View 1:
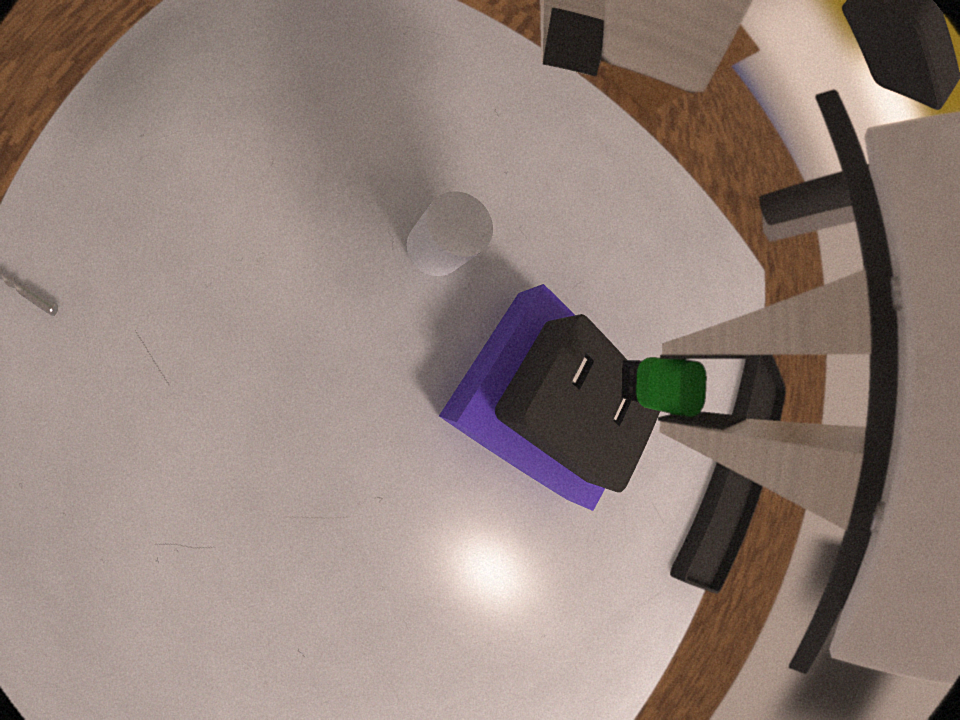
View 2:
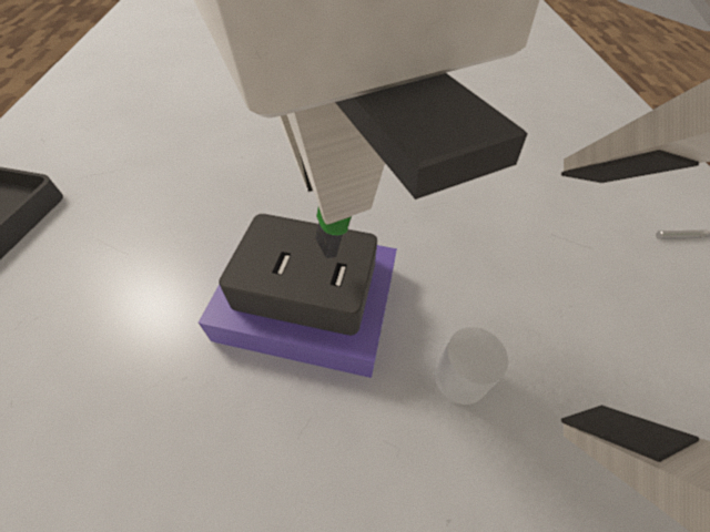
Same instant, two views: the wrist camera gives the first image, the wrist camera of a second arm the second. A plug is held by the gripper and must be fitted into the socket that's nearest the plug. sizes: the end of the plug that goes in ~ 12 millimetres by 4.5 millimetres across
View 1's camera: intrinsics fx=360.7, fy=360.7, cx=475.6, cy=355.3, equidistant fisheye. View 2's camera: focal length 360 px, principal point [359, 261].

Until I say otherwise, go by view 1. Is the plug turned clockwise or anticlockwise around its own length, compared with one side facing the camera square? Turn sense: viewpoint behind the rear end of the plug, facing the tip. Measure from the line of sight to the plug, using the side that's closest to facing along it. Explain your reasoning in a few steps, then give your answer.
Across its tip, its midline runs from [626, 397] to [627, 359]
Square to the camera, that would run from [624, 397] to [630, 360]
So it's rolled about 9° anticlockwise
Answer: Anticlockwise
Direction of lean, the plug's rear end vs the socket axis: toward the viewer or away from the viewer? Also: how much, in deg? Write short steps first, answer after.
If it were straight, the plug would be seen about 49° from end-on
It's seen about 34° from end-on
Its rear end leans 49 - 34 = 15° toward the viewer, so its tip points away from the viewer
Answer: Toward, 15°
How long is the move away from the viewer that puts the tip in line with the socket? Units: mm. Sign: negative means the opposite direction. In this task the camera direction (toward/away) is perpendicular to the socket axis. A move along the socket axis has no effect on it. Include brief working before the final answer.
View 1: tip at [627, 379], socket at [583, 371]
View 2: tip at [325, 247], socket at [338, 274]
Let g be the gap along the axis, d the offset away from view 1's camera, and s the offset downward in view 1
s ≈ 2.5 mm
In view 1 it looks 14.3 mm out along the axis: 0.66 g + 0.75 d - 0.01 s = 14.3
In view 2 it looks -4.9 mm across the axis (right is positive): -0.94 d - 0.33 s = -4.9
Solving: g = 16.8 mm, d = 4.3 mm
Answer: -4.3
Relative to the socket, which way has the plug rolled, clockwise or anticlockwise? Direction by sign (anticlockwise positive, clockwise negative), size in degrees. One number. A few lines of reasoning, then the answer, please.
Across its tip, its midline runs from [626, 397] to [627, 359]
Matched to the socket, that would run from [617, 394] to [636, 363]
So it's rolled about 36° anticlockwise
Answer: 36
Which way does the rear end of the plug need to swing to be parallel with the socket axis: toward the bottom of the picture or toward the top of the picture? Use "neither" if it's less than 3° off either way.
Up
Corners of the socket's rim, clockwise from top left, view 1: [586, 352], [594, 360], [579, 390], [571, 382]
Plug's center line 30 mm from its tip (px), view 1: [691, 388]
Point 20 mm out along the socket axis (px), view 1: [626, 370]
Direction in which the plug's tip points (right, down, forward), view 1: [-0.16, -0.02, 0.99]
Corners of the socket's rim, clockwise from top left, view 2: [336, 262], [347, 264], [340, 287], [329, 284]
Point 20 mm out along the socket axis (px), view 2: [338, 243]
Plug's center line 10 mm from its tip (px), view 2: [330, 227]
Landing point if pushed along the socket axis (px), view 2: [327, 272]
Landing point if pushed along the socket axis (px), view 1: [592, 378]
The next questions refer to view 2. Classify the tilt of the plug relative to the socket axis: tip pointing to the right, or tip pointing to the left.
Left
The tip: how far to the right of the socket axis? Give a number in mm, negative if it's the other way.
-4.9
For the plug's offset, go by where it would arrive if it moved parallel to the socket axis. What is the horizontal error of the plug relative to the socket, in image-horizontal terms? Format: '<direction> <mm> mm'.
left 4.9 mm
